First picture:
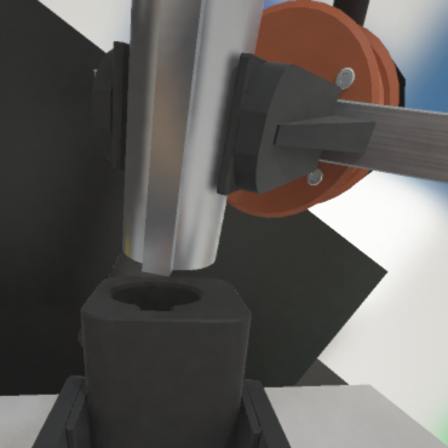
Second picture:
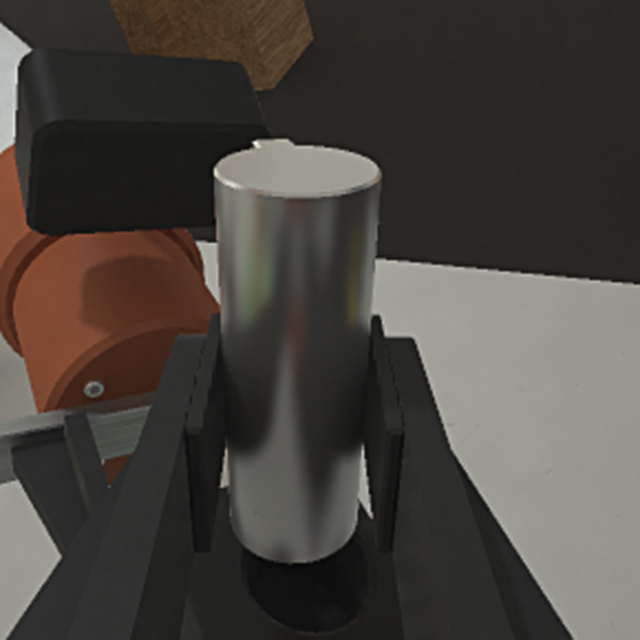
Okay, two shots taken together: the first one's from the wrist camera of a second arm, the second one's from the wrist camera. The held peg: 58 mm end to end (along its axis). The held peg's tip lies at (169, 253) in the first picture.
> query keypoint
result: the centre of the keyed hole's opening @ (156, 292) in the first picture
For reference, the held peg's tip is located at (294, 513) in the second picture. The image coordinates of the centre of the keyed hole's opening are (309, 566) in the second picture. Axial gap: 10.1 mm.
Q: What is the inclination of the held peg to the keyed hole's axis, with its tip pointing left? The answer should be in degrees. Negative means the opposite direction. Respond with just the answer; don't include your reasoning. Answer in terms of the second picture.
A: -11

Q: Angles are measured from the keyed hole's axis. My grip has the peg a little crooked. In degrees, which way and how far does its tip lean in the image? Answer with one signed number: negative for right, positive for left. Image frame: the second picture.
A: -11°

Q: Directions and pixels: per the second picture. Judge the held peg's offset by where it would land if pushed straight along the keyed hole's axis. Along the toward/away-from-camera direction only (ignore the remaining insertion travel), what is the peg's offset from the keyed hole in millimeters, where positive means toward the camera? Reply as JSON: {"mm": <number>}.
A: {"mm": -1.5}

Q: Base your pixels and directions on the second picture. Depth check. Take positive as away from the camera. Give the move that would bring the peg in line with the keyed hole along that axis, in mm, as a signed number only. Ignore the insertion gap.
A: -1.5

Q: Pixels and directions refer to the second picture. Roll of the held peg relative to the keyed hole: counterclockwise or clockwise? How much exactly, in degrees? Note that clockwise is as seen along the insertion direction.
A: Clockwise, 11°

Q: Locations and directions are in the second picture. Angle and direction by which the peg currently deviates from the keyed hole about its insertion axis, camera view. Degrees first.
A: 11° clockwise

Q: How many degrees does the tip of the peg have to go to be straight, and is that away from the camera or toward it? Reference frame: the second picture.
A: 5°, away from the camera

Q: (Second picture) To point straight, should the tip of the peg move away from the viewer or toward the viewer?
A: away

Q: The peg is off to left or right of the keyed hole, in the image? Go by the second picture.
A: Left

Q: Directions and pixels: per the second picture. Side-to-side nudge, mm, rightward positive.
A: 5.0 mm
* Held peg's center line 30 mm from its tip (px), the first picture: (187, 85)
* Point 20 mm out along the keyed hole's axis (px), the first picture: (157, 203)
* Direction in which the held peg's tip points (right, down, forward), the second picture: [-0.02, 0.89, 0.46]
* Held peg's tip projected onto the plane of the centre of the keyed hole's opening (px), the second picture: (284, 550)
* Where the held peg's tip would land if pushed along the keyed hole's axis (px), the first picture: (167, 297)

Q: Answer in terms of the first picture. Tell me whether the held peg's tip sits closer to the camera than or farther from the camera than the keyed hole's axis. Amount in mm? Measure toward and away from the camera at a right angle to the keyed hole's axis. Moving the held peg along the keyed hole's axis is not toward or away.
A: Closer, 4.5 mm
